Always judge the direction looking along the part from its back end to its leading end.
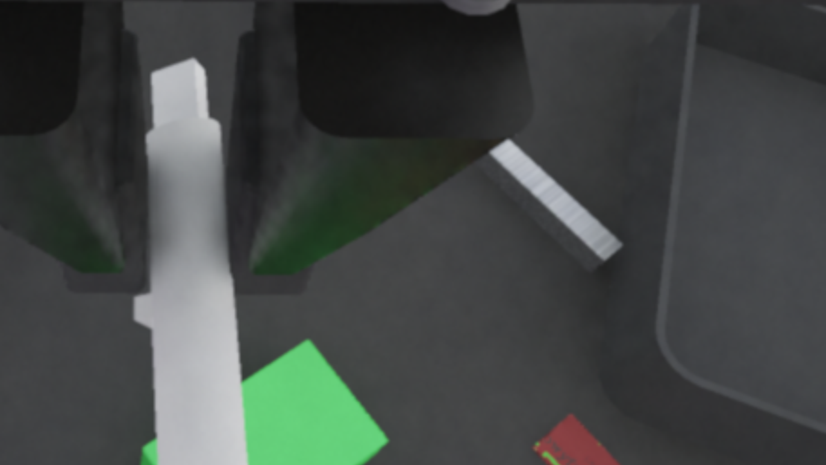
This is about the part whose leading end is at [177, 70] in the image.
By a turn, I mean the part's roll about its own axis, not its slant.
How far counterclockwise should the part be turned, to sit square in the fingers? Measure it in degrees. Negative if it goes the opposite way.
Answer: -27
